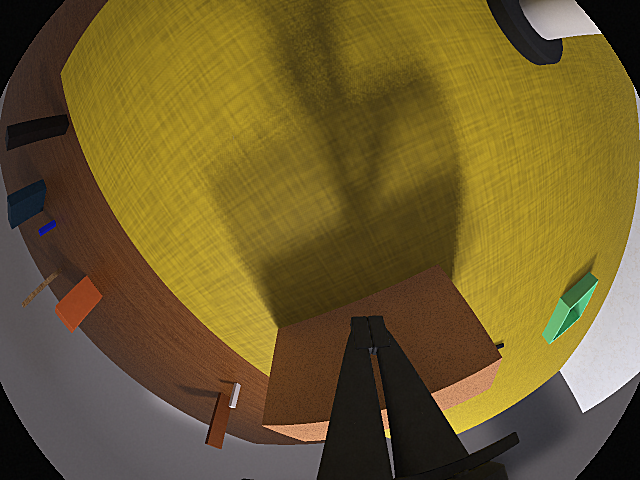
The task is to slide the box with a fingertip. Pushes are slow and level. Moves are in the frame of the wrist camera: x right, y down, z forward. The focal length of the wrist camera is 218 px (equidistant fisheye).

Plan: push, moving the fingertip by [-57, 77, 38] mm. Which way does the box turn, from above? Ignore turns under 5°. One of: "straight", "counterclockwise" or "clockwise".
counterclockwise

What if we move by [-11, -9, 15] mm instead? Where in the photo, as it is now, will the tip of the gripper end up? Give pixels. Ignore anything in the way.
[344, 297]
